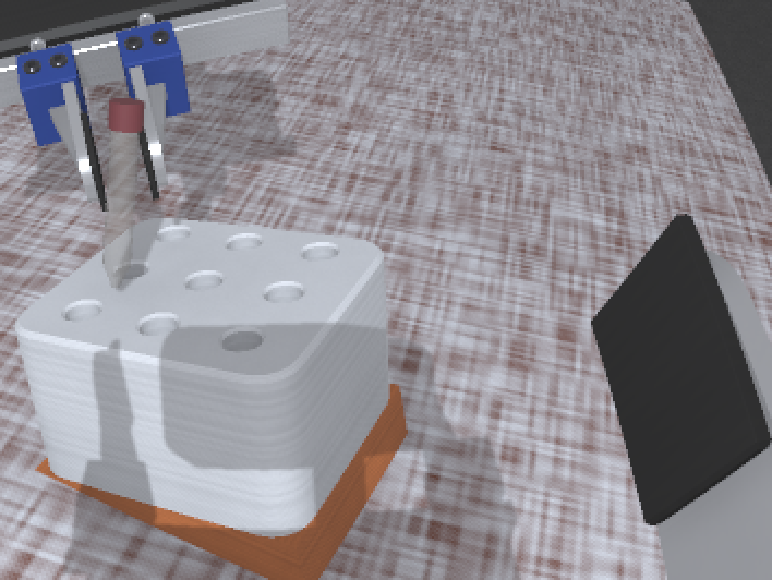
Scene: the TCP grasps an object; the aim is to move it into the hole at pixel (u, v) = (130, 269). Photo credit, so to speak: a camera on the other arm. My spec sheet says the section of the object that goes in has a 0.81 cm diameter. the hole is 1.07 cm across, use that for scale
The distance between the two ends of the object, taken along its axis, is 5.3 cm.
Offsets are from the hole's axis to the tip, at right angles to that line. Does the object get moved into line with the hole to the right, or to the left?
right
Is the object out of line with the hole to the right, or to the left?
left
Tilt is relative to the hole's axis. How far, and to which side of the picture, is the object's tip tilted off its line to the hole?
13° to the left
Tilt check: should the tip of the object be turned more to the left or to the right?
right
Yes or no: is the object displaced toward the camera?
Yes
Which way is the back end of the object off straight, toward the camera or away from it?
Away from the camera, by 5°.
